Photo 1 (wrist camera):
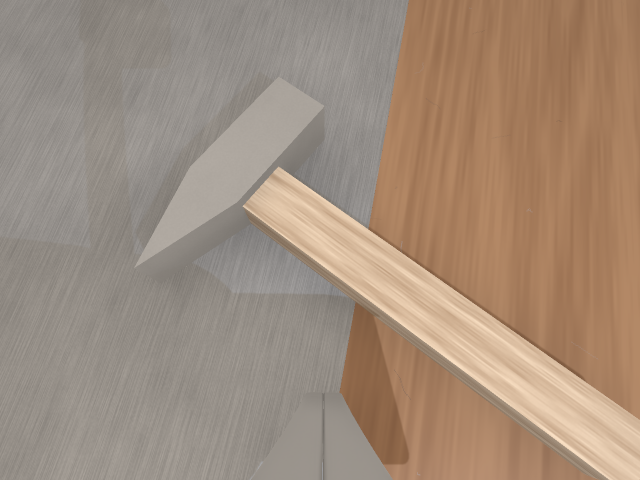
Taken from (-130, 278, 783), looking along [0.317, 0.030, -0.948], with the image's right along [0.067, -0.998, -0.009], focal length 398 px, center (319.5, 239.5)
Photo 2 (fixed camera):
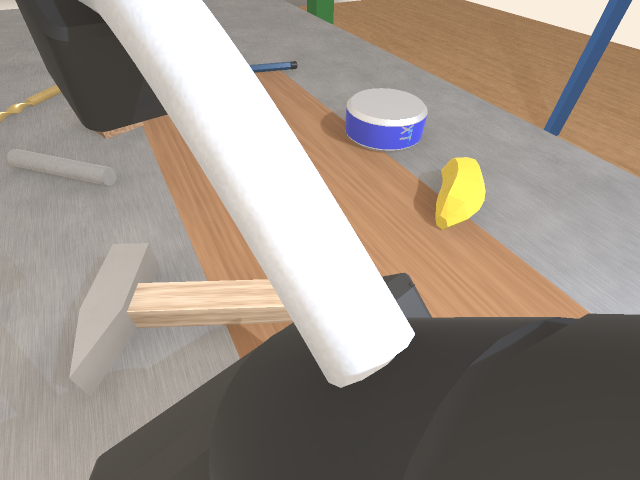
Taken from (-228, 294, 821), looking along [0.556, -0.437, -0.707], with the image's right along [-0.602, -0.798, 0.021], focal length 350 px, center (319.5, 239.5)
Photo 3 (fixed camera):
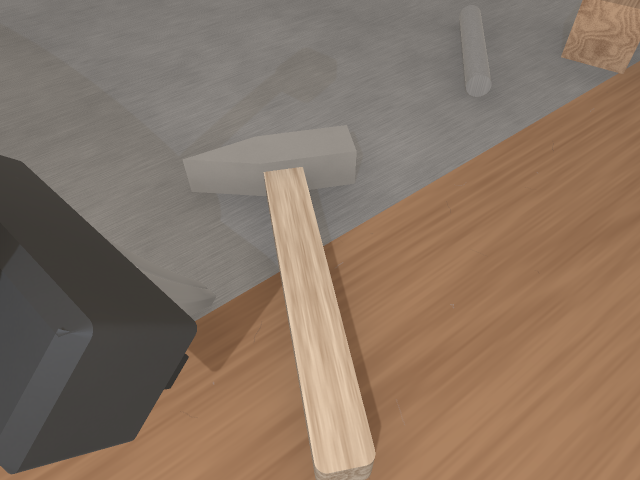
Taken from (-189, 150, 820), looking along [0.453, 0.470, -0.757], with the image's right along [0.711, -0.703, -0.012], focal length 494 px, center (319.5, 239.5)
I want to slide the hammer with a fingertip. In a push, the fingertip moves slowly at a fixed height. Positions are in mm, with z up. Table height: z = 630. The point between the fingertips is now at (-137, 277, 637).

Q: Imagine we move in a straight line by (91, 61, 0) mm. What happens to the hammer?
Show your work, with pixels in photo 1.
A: The push goes from (323, 397) to (192, 154).
In photo 1, it goes mostly up.
The center of mass is at (262, 183). Projected to the push's height, it's at (263, 188).
The push's line passes left of the center of mass.
Pushing up, left of the center of mass, turns it clockwise.
Answer: It slides, and turns clockwise by about 45° (seen from above).

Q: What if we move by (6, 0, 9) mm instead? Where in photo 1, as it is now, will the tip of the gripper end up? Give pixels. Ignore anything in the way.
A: (324, 380)

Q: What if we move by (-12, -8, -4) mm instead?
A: (345, 436)
